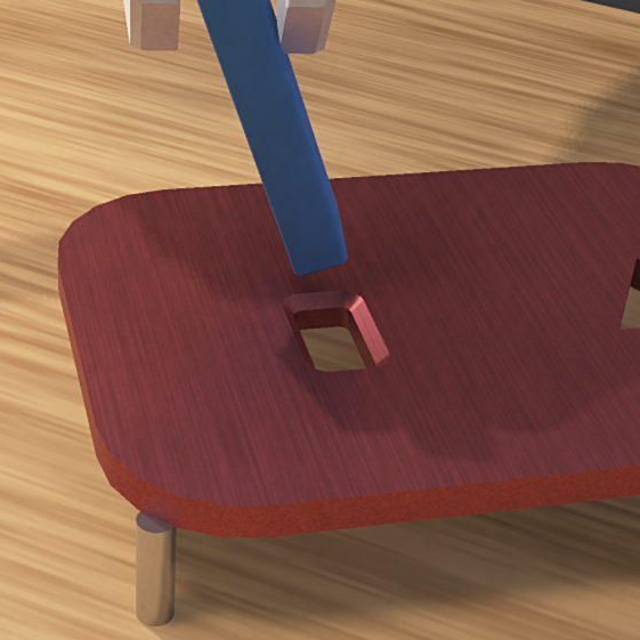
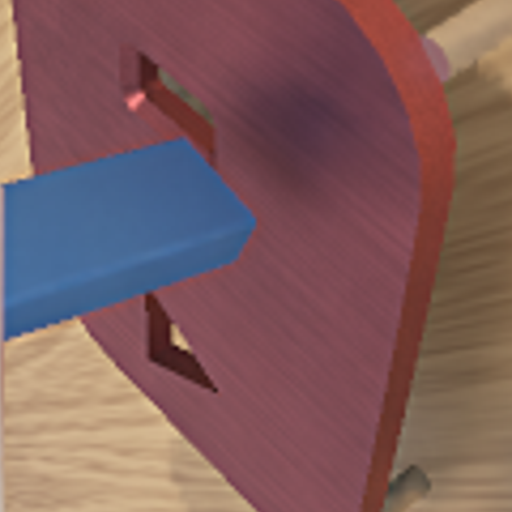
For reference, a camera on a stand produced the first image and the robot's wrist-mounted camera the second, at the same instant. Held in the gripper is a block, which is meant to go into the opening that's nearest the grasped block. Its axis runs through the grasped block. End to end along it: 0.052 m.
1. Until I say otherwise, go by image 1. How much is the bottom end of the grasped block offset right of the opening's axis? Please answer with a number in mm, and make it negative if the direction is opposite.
-3.4
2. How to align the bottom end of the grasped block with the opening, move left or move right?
Right
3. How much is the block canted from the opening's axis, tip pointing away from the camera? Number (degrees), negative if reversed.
6
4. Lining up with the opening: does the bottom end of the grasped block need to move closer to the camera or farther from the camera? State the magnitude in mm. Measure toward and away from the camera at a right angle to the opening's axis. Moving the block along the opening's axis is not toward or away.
14.2 mm closer
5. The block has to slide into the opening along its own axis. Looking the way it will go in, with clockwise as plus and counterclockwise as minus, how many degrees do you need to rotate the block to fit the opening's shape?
-9°
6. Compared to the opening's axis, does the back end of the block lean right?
No
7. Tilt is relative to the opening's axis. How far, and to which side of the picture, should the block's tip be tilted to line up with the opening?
19° to the left
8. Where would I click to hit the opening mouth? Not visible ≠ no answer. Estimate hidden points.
(335,329)
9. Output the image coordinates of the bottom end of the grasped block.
(318,244)
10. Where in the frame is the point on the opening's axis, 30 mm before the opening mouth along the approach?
(353,134)
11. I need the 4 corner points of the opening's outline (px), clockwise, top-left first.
(292,301), (349,296), (379,359), (319,364)
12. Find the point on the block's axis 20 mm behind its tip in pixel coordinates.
(278,128)
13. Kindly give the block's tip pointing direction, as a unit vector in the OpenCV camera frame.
[0.28, 0.70, 0.65]
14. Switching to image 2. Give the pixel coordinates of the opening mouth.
(166,107)
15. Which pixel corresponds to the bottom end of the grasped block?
(212,197)
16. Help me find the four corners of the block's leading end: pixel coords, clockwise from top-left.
(189,143), (255,219), (236,253), (171,177)
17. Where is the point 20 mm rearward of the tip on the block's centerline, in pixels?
(81,237)
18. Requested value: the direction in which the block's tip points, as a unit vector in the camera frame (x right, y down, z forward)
[0.78, -0.21, 0.60]
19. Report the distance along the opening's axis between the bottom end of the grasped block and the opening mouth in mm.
4.8 mm
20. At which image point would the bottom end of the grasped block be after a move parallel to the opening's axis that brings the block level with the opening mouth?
(243,178)
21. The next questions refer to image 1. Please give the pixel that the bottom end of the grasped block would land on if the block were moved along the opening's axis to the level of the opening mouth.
(315,272)
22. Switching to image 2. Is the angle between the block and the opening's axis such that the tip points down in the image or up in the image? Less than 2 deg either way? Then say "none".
Down
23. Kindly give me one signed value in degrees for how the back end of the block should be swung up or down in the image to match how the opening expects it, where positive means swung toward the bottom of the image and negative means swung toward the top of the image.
+12°
